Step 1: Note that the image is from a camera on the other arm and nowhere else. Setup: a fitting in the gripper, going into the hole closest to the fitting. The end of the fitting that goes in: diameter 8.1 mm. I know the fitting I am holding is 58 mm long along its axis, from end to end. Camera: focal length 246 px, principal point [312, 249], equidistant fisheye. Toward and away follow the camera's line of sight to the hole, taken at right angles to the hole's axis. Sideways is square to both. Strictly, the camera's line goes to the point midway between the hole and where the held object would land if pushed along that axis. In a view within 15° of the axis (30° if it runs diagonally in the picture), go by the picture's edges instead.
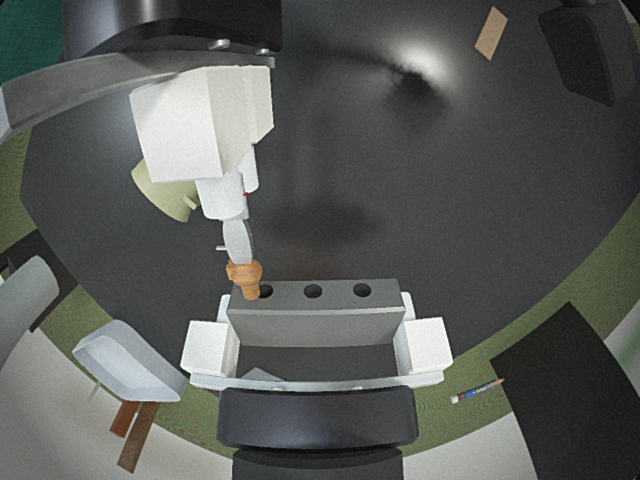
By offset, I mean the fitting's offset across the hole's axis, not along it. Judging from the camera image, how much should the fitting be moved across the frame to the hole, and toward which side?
6 mm toward the right
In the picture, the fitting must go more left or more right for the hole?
More right
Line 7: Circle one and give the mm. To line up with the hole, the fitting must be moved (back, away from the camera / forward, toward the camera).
Back, away from the camera, 1 mm
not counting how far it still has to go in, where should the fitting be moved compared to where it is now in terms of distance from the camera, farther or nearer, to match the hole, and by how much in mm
farther, 1 mm
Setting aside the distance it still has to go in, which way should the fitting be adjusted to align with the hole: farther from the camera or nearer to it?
Farther
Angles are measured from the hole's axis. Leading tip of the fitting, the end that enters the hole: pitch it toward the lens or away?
Away
